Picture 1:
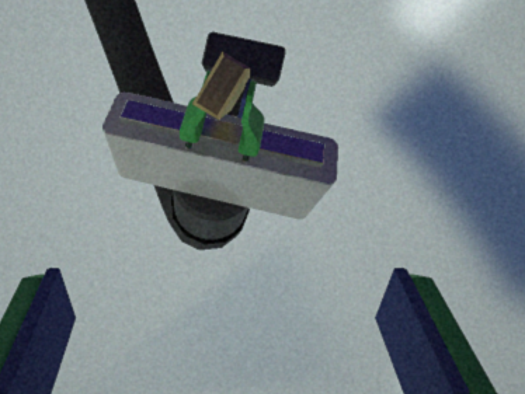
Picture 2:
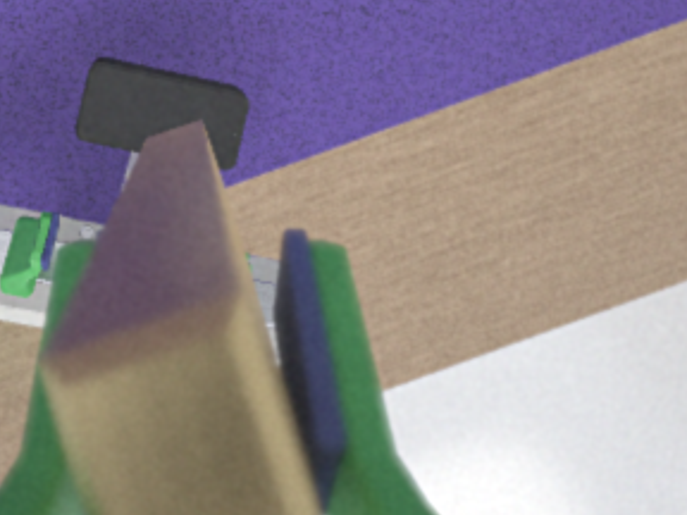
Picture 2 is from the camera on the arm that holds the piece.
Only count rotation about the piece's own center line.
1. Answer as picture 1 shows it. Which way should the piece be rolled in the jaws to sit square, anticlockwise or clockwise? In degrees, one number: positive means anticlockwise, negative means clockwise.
18

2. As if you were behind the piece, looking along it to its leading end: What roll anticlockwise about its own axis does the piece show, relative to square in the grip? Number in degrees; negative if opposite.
18

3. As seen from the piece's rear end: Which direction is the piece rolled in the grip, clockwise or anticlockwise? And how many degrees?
18° anticlockwise

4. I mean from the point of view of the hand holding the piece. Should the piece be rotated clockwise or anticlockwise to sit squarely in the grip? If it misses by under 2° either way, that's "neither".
Clockwise
